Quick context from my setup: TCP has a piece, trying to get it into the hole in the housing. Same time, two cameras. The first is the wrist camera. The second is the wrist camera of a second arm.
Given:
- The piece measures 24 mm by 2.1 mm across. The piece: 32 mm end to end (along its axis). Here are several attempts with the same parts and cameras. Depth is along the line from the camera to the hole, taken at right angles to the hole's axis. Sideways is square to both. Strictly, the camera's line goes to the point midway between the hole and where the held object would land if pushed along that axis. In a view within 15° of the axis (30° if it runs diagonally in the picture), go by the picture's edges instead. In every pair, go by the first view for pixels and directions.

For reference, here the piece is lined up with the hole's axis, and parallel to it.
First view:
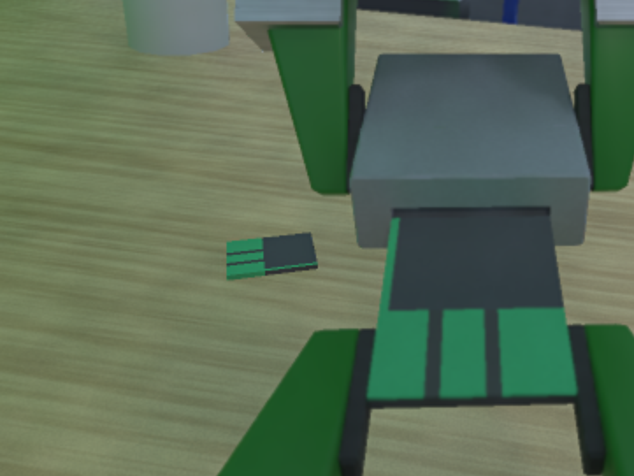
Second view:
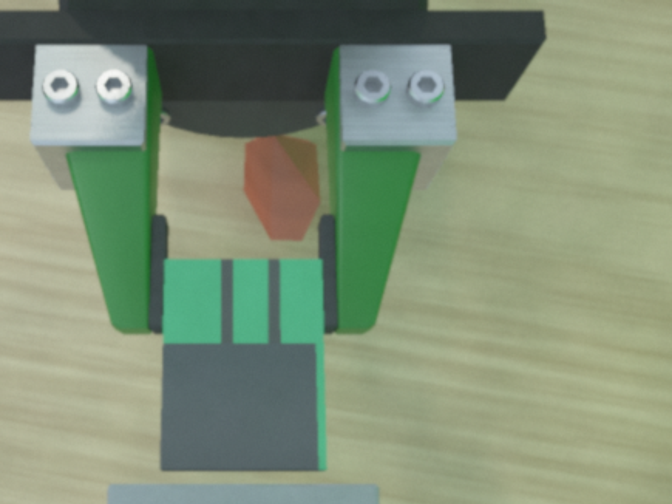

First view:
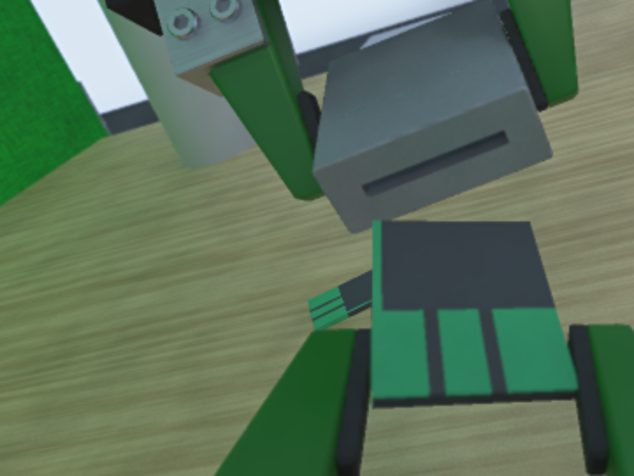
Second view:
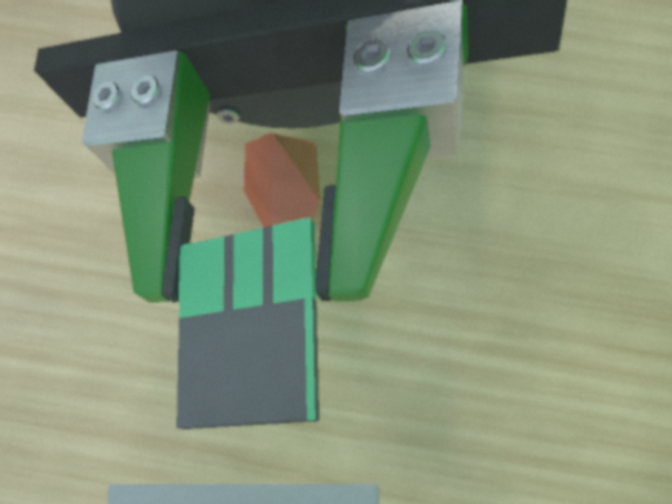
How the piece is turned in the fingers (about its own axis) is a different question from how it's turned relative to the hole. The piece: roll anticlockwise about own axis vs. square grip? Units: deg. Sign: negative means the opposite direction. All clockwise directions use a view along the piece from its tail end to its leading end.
-6
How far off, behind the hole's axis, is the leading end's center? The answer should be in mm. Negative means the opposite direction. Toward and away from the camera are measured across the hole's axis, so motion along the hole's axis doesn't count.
5.6
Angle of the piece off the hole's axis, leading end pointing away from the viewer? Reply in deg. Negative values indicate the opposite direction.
-1
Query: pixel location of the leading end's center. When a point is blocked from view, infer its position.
(452,225)
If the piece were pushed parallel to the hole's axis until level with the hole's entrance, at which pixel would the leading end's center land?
(447,191)

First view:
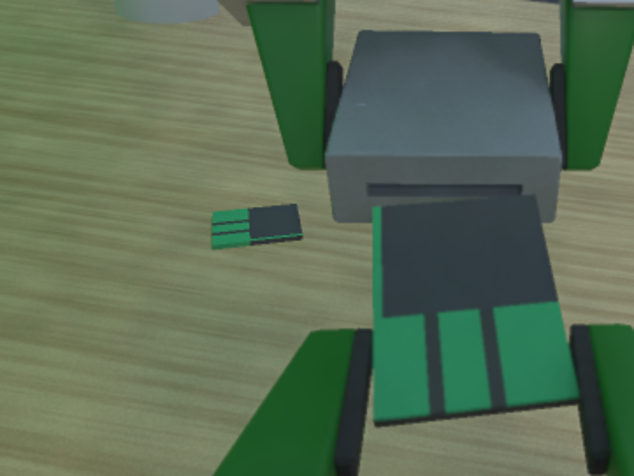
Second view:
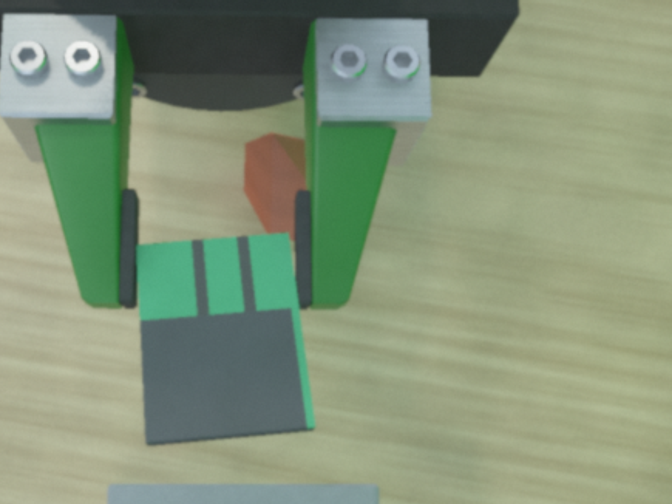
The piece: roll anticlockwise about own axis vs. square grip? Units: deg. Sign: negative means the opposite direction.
0
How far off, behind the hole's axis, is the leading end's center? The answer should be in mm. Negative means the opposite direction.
-2.9
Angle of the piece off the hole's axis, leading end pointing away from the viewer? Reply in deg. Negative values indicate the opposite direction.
-9
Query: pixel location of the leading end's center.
(455,204)
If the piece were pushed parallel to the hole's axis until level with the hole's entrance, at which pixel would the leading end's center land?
(455,176)

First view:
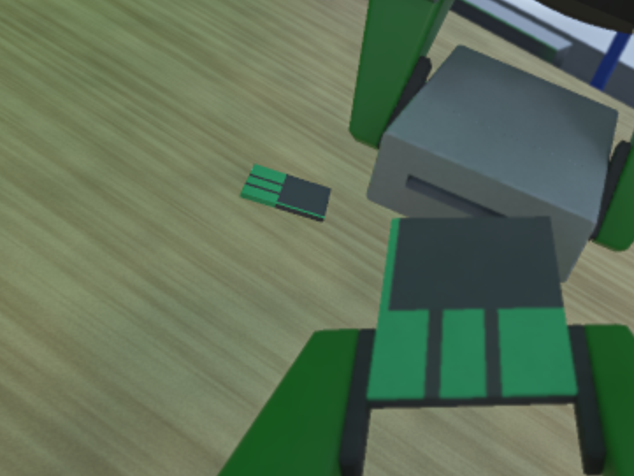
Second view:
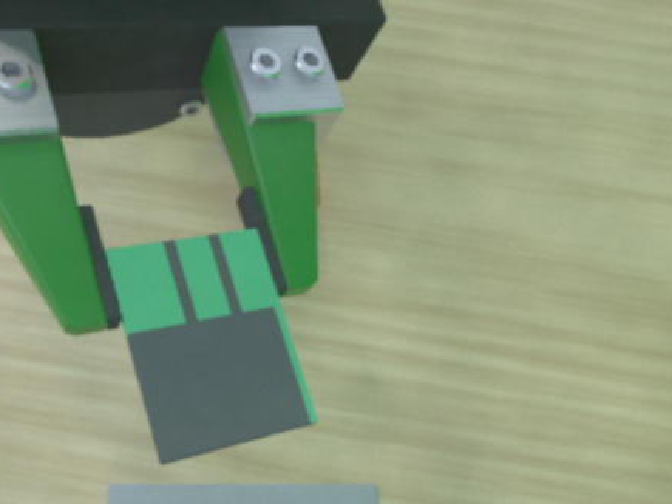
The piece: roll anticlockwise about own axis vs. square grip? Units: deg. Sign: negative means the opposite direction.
0
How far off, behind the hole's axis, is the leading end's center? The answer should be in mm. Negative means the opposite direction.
-1.9
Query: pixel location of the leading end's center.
(471,221)
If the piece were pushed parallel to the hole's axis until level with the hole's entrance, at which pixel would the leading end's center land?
(480,201)

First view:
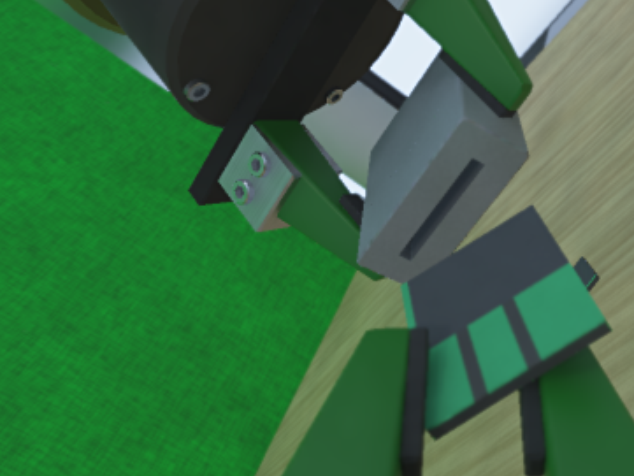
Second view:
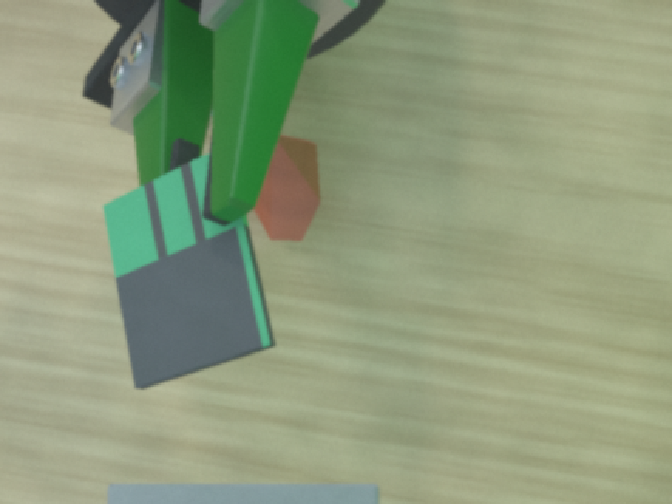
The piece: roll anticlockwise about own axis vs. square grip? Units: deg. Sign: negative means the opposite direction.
30
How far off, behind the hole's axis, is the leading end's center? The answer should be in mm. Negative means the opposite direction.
-4.4
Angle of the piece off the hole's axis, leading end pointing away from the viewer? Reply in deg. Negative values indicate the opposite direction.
9
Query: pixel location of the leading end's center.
(469,249)
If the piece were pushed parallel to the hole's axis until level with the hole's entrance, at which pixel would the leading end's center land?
(463,189)

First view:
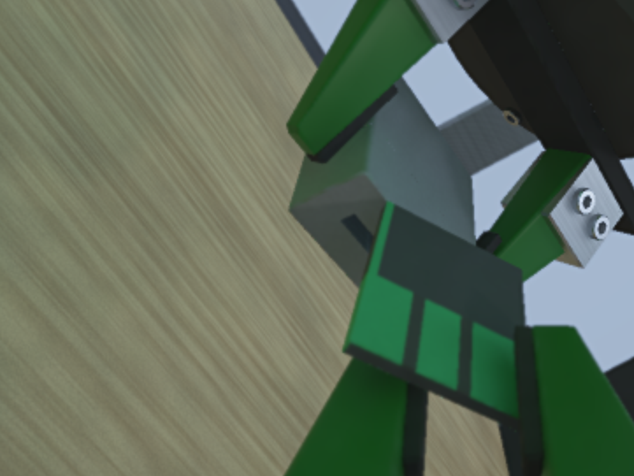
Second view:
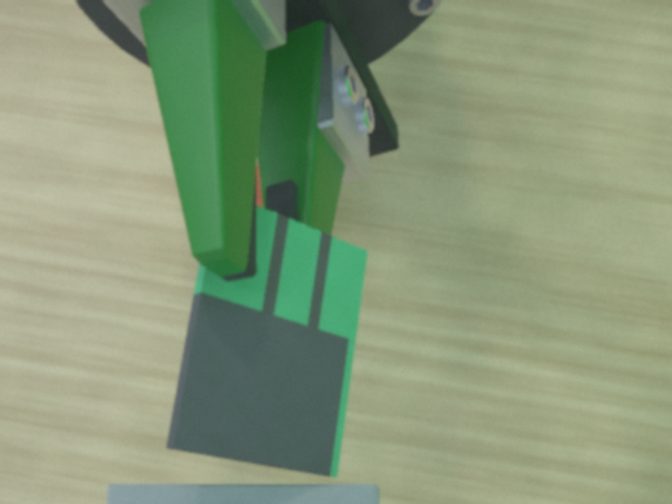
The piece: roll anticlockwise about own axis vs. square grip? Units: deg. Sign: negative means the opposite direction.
-31
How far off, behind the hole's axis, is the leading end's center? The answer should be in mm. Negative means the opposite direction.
-8.3
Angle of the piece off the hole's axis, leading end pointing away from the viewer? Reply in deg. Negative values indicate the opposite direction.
9
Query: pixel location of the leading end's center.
(453,240)
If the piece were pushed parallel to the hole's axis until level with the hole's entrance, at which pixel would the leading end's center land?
(452,230)
